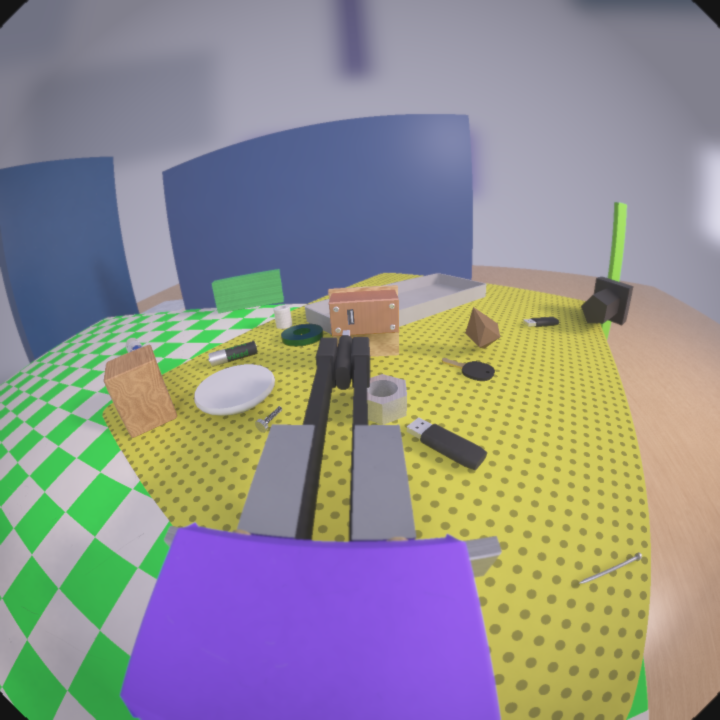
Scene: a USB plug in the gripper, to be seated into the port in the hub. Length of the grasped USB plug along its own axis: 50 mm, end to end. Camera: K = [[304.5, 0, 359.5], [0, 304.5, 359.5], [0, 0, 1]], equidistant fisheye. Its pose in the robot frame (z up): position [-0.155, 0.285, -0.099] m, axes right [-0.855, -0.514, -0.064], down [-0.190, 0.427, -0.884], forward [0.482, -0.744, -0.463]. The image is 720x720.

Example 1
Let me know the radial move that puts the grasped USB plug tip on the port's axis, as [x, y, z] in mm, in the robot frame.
[-1.2, -0.7, 0.4]

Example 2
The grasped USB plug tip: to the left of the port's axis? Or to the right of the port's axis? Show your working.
Leading end at (346, 338), port at (350, 317)
Gap along the axis ≈ 40.8 mm
Pushed straight in, it lands at (348, 317)
Its miss has a component of 1.8 px left
Scale that way ≈ 1.29 px/mm
Offset = 1.8 / 1.29 = 1.4 mm
Answer: left

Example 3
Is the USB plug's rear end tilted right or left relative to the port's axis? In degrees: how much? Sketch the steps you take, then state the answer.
Leading end at (346, 338)
50 mm back along its center line: (342, 378)
If it were straight, that would be at (342, 378)
The difference has a component of 0.1 px right
At about 1.97 px/mm, that's 0.1 / 1.97 = 0.1 mm
Its rear end leans asin(0.1 / 50) = 0° that way
Answer: 0°

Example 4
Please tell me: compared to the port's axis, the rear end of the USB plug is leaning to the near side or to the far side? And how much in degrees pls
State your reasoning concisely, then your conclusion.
If it were straight, the USB plug would be seen about 24° from end-on
It's seen about 24° from end-on
Its rear end leans 24 - 24 = 0°
Answer: 0°

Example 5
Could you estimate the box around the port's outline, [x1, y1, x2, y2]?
[346, 309, 354, 324]

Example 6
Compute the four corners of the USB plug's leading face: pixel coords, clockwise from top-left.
(342, 330), (349, 330), (350, 346), (343, 346)

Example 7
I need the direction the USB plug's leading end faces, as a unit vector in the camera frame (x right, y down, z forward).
[0.00, -0.47, 0.88]

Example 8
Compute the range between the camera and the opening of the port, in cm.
23.7 cm

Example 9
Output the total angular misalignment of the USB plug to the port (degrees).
0°
